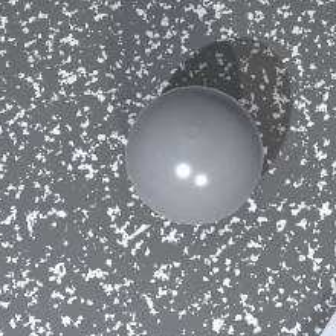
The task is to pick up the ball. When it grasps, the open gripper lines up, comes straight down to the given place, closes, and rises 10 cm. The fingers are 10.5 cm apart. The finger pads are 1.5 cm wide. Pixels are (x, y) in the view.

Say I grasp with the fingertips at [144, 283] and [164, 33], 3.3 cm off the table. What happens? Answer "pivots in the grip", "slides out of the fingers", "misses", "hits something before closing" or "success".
success
